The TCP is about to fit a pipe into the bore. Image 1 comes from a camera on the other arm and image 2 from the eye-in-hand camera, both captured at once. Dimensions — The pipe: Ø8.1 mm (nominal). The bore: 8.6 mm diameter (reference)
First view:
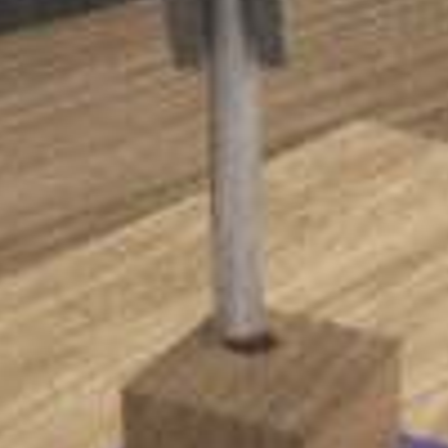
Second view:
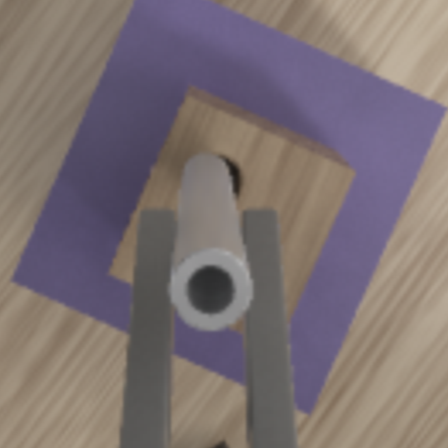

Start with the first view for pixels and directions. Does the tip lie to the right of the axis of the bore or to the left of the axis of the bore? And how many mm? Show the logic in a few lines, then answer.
Tip at (239, 326), bore at (250, 340)
Gap along the axis ≈ 2.0 mm
Pushed straight in, it lands at (240, 337)
Its miss has a component of 10.1 px to the left
Scale that way ≈ 6.23 px/mm
Offset = 10.1 / 6.23 = 1.6 mm
Answer: Left, 1.6 mm
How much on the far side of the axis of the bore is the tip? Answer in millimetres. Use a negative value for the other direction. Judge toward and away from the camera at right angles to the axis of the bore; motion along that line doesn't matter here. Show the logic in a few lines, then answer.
Tip at (239, 326), bore at (250, 340)
Gap along the axis ≈ 2.0 mm
Pushed straight in, it lands at (240, 337)
Its miss has a component of 3.6 px further from the camera
Scale that way ≈ 2.96 px/mm
Offset = 3.6 / 2.96 = 1.2 mm
Answer: 1.2
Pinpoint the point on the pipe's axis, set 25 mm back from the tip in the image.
(236, 182)
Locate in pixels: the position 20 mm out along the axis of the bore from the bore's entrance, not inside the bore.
(246, 227)
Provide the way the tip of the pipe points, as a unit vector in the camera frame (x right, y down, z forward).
[0.02, 0.92, 0.38]
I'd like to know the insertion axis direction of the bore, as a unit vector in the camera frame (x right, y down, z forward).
[0.03, 0.92, 0.39]
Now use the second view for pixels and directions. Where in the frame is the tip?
(205, 177)
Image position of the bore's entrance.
(216, 181)
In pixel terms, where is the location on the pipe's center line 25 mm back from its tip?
(206, 202)
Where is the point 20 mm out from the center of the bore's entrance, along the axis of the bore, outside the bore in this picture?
(217, 202)
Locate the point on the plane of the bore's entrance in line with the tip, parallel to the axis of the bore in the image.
(205, 175)
